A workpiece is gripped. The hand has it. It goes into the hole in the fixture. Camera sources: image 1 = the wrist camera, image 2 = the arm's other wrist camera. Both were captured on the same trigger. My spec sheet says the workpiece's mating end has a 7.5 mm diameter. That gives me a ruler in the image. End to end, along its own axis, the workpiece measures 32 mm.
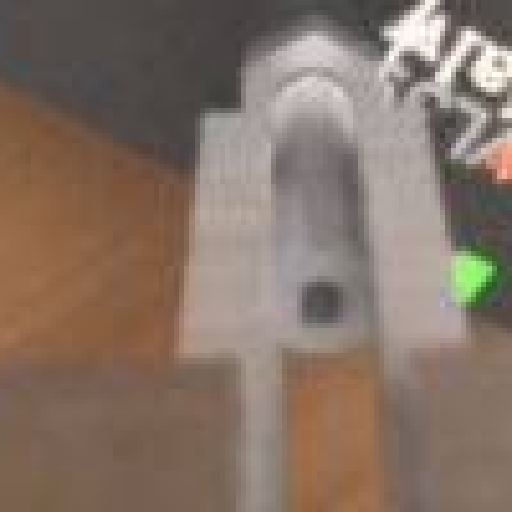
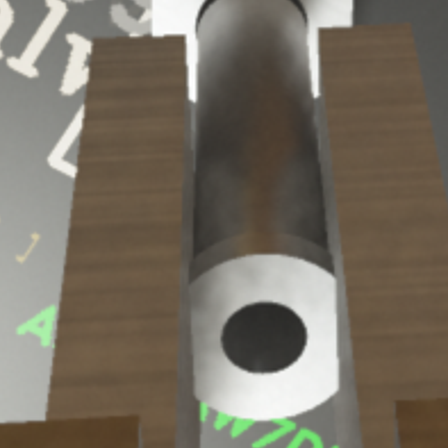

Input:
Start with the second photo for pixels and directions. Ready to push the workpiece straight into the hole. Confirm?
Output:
Yes. It's lined up and straight, so slide it straight in.
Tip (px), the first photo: [312, 108]
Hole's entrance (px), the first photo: [312, 103]
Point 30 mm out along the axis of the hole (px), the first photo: [324, 276]
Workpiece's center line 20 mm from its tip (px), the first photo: [317, 217]
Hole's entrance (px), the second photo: [251, 28]
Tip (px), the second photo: [252, 38]
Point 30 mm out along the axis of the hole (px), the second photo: [256, 295]
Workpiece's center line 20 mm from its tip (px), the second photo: [258, 203]
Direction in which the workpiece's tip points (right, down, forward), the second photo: [-0.05, -0.32, 0.94]
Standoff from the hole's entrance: 1.2 mm
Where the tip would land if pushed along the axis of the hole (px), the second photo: [252, 29]
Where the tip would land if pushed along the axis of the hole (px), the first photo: [312, 102]
